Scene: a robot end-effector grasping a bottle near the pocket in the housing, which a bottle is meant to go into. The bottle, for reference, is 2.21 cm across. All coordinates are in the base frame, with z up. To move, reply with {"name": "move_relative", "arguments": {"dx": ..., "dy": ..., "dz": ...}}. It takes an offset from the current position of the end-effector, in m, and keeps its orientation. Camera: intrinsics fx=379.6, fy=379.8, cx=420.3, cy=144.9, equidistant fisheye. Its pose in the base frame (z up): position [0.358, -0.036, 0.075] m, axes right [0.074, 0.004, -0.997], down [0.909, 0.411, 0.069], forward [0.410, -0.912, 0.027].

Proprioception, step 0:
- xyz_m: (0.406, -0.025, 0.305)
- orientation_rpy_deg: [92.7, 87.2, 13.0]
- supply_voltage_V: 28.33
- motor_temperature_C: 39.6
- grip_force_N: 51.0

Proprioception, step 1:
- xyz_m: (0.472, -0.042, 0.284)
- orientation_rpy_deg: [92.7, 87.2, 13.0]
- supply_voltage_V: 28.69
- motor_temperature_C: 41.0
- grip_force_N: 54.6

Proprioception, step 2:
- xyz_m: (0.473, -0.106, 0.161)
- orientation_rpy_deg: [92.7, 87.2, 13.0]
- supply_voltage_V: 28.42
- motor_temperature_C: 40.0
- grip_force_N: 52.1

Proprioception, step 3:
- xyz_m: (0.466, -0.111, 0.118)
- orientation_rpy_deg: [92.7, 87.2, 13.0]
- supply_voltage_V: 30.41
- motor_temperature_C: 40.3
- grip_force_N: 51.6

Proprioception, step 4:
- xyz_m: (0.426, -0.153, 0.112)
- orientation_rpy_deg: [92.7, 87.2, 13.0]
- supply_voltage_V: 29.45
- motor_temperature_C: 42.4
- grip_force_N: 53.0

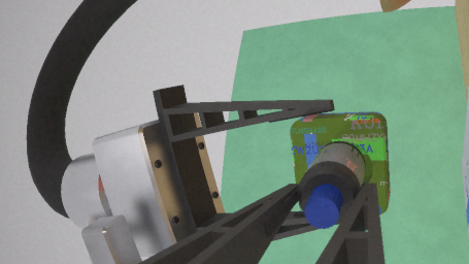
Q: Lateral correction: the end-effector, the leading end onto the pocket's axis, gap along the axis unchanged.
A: {"name": "move_relative", "arguments": {"dx": 0.005, "dy": 0.001, "dz": 0.000}}
